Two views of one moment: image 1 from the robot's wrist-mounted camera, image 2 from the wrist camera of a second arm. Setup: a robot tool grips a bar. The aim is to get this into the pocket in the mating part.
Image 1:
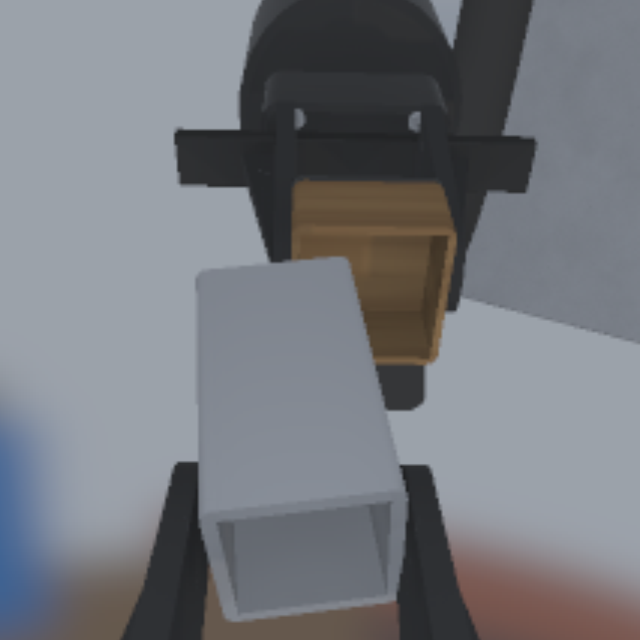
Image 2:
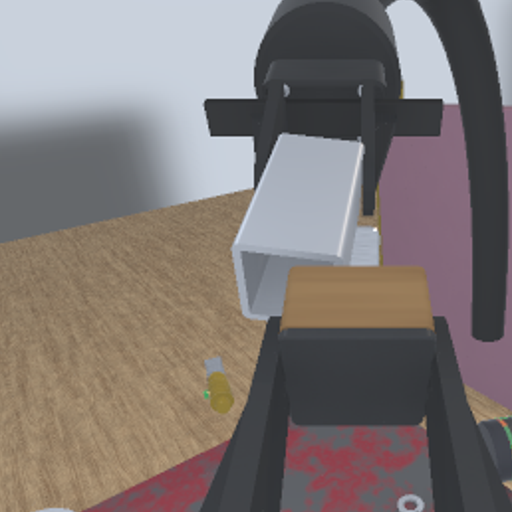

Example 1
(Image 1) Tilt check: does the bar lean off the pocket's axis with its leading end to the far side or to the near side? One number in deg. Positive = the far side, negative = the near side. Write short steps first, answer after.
If it were straight, the bar would be seen about 34° from end-on
It's seen about 38° from end-on
Its tail end leans 38 - 34 = 4° to the far side, so its leading end points to the near side
Answer: -4
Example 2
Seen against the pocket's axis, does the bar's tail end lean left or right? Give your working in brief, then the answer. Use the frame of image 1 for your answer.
Leading end at [278, 326]
50 mm back along its center line: [303, 516]
If it were straight, that would be at [269, 504]
The difference has a component of 32.2 px right
At about 6.18 px/mm, that's 32.2 / 6.18 = 5.2 mm
Its tail end leans asin(5.2 / 50) = 6° that way, so its leading end points left
Answer: right
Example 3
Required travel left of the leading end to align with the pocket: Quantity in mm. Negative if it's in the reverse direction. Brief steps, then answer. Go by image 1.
Leading end at [278, 326], pocket at [369, 300]
Gap along the axis ≈ 11.3 mm
Pushed straight in, it lands at [280, 296]
Its miss has a component of 89.1 px left
Scale that way ≈ 4.58 px/mm
Offset = 89.1 / 4.58 = 19.5 mm
Answer: -19.5
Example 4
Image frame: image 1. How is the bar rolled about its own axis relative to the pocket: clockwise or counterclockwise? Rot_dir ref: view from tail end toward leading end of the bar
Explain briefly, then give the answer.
Across its leading end, its midline runs from [206, 333] to [350, 318]
Matched to the pocket, that would run from [205, 330] to [350, 322]
So it's rolled about 4° counterclockwise
Answer: counterclockwise
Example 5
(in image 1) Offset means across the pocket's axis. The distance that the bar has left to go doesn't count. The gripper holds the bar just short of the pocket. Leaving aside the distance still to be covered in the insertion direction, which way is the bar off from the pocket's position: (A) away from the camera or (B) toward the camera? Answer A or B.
B
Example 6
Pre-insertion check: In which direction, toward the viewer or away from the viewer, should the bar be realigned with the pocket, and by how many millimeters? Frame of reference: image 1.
Away from the viewer, 1.5 mm
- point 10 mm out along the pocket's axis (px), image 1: [372, 326]
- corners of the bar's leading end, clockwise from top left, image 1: [193, 270], [349, 255], [351, 373], [216, 388]
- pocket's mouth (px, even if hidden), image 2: [357, 315]
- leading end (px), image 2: [288, 289]
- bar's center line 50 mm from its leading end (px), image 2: [317, 190]
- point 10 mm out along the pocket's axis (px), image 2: [357, 291]
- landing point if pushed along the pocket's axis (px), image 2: [284, 317]
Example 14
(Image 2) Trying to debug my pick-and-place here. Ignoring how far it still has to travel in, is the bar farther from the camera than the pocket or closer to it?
Farther
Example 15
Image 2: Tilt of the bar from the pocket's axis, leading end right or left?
left
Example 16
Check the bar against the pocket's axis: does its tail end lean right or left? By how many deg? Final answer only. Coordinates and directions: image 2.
right, 6°
